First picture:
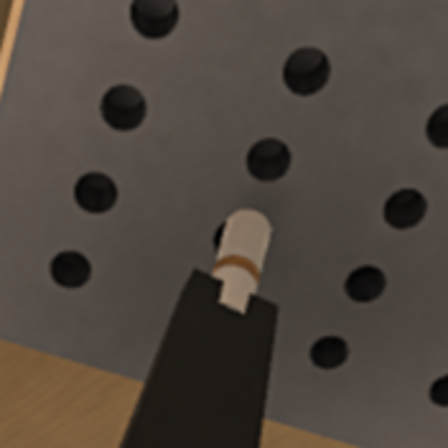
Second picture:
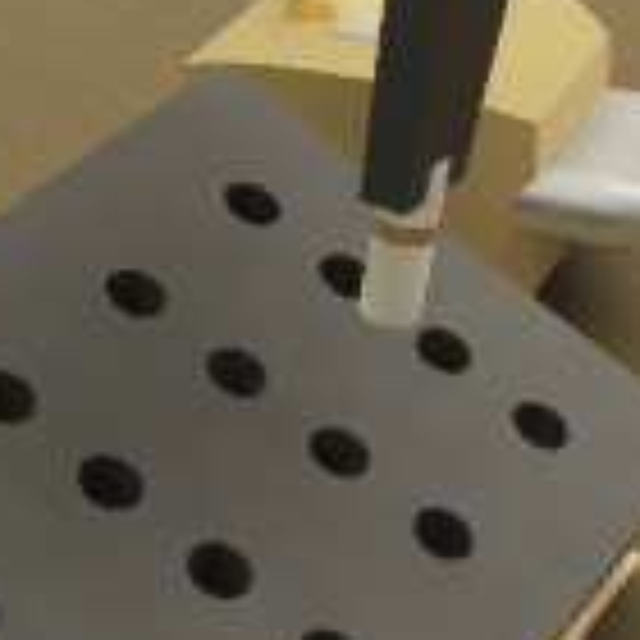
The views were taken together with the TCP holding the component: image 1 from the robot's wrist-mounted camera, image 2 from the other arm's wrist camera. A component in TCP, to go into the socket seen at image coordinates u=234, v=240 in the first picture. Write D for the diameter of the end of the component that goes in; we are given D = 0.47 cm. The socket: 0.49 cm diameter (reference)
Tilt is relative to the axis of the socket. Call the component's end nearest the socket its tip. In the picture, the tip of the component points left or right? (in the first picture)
right

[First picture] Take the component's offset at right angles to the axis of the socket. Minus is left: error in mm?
1.8 mm

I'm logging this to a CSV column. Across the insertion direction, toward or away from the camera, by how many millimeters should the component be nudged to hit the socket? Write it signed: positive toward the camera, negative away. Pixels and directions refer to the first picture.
-7.6

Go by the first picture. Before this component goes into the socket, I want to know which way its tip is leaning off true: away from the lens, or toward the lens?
Toward the lens

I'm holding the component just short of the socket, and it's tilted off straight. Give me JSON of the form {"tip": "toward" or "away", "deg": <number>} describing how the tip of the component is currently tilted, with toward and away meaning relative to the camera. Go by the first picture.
{"tip": "toward", "deg": 14}

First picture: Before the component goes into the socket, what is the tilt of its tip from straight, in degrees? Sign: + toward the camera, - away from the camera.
+14°
